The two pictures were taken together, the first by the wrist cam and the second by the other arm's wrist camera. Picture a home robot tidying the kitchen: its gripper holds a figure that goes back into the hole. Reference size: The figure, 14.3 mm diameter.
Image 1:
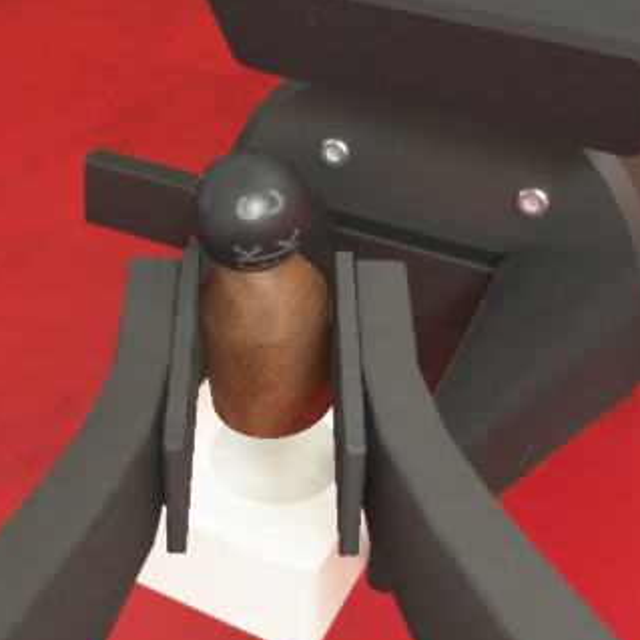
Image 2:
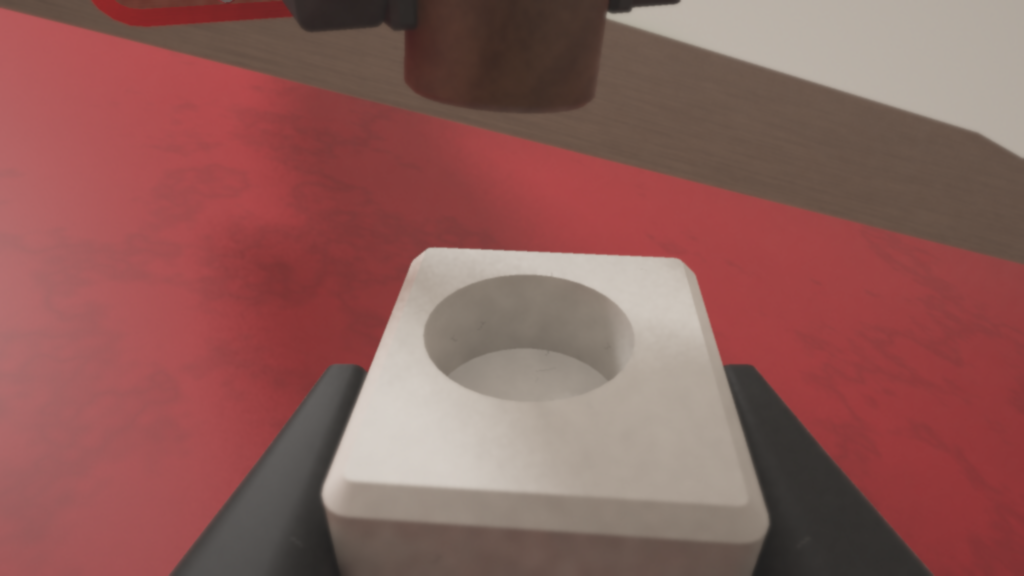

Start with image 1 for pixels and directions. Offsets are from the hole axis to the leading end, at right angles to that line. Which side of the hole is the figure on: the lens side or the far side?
the lens side
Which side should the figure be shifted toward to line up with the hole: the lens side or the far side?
the far side
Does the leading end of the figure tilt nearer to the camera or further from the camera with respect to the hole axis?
Further
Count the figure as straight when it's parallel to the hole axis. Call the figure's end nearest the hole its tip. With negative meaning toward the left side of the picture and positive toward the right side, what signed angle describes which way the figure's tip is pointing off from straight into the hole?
+6°
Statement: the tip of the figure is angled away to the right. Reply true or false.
true
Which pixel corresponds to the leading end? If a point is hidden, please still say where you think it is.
[273, 394]
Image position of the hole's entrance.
[276, 453]
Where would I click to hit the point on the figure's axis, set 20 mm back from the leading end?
[257, 262]
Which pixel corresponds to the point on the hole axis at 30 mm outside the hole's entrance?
[280, 264]
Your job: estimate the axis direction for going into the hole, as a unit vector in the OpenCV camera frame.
[-0.01, 0.84, 0.54]
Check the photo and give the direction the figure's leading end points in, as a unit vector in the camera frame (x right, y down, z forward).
[0.09, 0.80, 0.59]
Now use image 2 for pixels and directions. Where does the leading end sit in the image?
[500, 91]
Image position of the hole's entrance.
[528, 329]
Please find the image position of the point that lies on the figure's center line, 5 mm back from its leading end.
[505, 21]
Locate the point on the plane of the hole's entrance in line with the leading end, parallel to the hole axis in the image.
[500, 282]
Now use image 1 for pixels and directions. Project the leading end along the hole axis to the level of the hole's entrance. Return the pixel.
[271, 498]
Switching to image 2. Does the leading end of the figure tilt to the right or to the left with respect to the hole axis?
Left
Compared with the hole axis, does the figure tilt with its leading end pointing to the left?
Yes
